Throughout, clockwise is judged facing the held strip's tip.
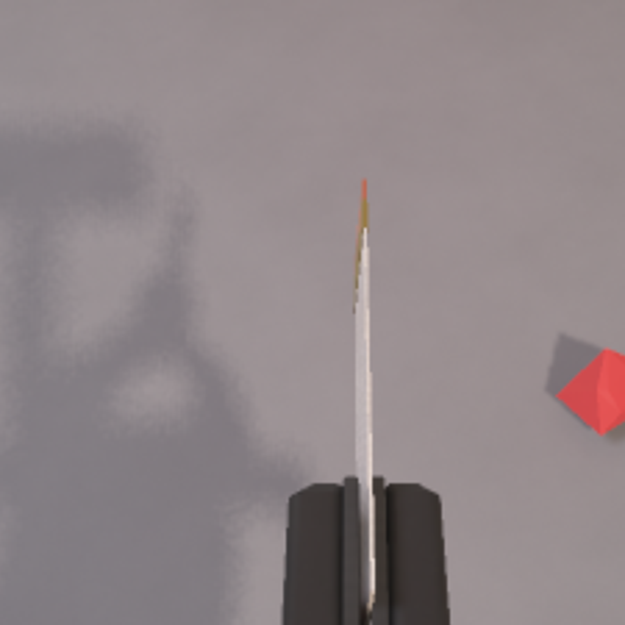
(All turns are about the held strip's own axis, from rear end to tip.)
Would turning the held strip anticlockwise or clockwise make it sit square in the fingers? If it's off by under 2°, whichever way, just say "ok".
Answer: Clockwise
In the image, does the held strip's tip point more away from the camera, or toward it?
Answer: Away
